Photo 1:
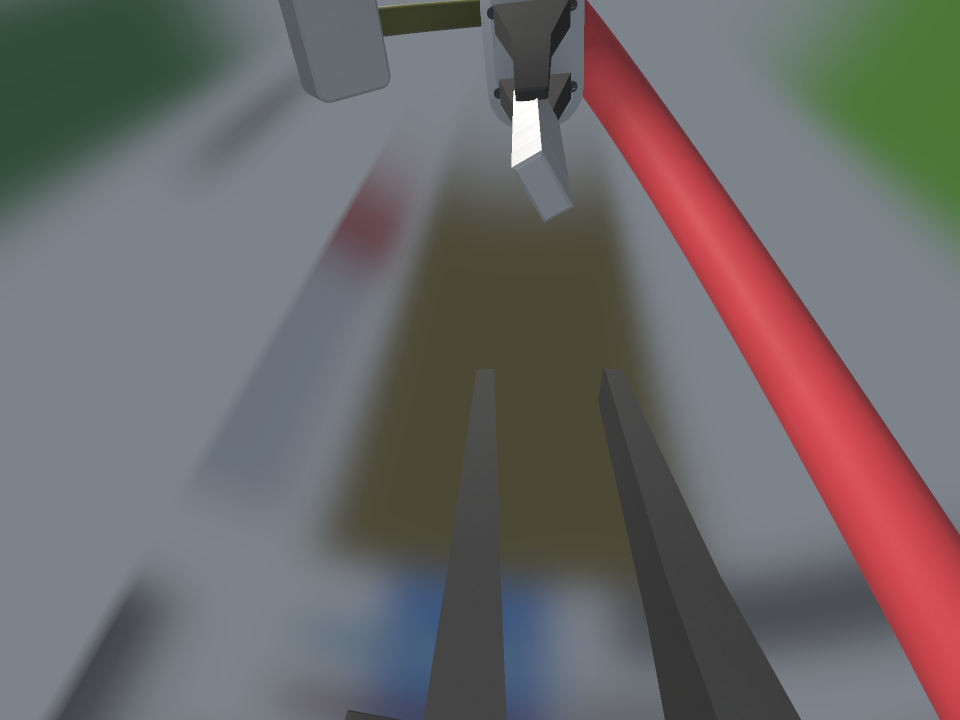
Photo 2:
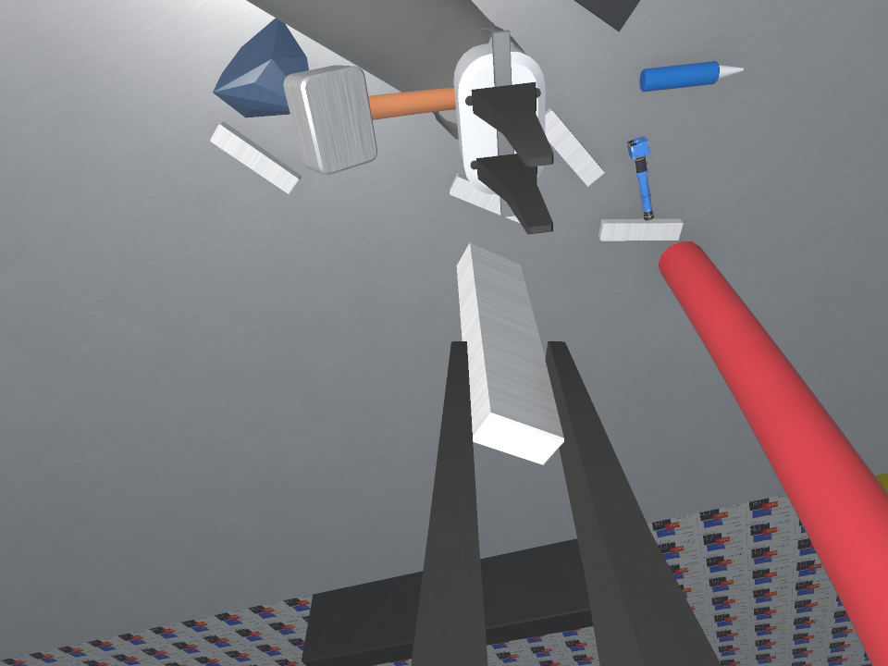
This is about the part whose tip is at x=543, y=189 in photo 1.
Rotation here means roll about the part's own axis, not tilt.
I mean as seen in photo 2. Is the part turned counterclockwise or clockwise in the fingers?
clockwise
